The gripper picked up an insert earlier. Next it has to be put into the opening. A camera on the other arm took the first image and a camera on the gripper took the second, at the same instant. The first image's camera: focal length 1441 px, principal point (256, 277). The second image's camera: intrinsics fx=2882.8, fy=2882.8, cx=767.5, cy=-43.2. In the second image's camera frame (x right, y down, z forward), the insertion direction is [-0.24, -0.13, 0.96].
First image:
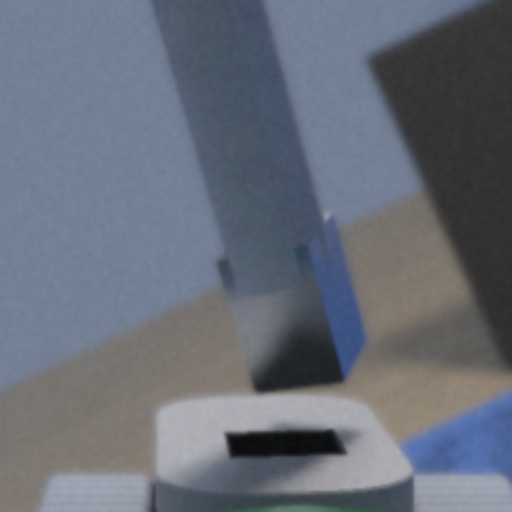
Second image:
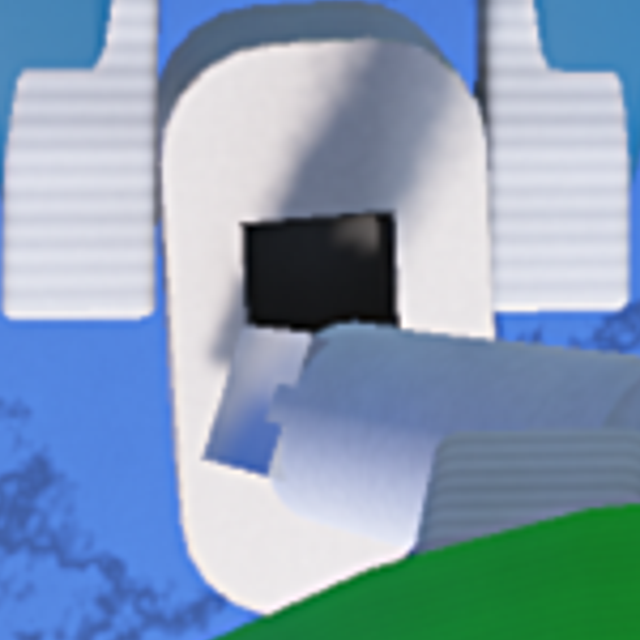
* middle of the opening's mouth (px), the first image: (284, 443)
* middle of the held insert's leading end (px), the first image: (312, 368)
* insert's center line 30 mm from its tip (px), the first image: (218, 35)
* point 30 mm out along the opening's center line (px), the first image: (280, 79)
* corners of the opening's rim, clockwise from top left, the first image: (227, 432), (331, 429), (344, 454), (233, 457)
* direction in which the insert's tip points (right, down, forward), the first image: [0.27, 0.91, 0.31]
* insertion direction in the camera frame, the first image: [0.01, 0.99, 0.11]
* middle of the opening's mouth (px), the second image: (321, 291)
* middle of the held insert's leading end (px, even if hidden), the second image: (282, 410)
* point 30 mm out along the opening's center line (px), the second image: (371, 432)
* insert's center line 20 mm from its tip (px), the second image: (403, 435)
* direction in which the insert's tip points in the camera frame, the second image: [-0.48, 0.07, 0.88]
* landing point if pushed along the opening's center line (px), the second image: (276, 386)
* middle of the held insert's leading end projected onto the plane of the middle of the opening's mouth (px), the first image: (313, 427)

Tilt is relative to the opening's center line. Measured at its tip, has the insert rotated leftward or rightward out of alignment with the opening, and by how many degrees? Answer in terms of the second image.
Leftward, 18°

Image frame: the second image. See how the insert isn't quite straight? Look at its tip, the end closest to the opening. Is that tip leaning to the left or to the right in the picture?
Left

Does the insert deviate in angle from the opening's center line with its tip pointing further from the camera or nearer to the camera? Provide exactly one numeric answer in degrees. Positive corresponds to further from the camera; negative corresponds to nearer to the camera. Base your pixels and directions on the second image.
7

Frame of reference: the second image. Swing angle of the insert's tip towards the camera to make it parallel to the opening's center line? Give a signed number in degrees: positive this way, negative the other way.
7

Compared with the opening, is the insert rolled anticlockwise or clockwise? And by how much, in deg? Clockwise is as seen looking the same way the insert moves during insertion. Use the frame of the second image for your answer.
clockwise, 24°

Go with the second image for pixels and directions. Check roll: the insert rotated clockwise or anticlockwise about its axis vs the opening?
clockwise

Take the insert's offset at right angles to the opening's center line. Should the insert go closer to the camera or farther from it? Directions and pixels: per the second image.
Closer

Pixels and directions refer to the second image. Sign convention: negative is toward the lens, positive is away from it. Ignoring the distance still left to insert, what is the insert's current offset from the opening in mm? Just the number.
5.0

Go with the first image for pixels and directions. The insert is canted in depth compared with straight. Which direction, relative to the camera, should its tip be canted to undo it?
Toward the camera

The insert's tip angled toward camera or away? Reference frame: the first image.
away
